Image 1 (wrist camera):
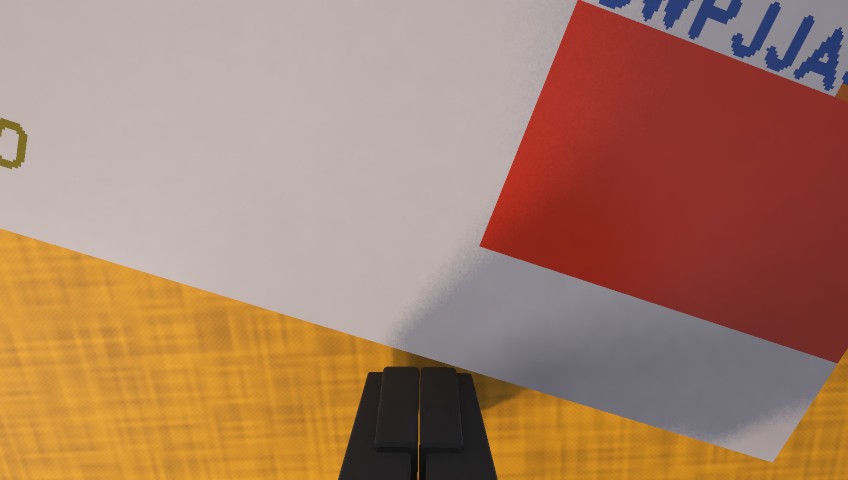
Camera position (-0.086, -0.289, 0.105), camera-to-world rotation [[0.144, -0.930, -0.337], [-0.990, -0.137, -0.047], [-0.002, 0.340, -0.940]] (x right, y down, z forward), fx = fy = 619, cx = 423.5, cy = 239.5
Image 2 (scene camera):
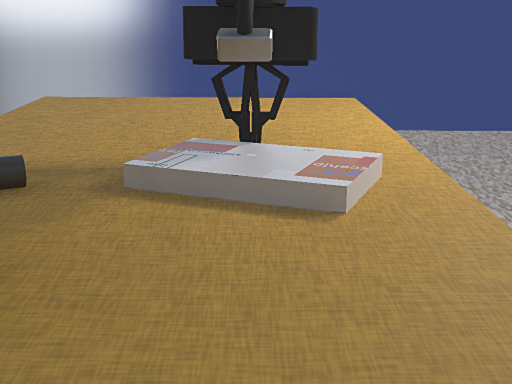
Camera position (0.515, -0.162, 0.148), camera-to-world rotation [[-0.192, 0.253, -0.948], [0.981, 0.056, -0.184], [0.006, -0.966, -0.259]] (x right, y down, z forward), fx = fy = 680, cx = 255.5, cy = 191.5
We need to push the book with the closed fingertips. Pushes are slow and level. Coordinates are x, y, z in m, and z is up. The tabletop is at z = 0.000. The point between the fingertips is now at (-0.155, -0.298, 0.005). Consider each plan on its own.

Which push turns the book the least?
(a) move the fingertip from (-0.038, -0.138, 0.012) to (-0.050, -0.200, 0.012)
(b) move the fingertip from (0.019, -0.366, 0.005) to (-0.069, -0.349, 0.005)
(a)

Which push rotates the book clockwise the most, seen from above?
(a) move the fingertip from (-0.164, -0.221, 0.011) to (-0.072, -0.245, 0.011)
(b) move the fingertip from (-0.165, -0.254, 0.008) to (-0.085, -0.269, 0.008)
(a)
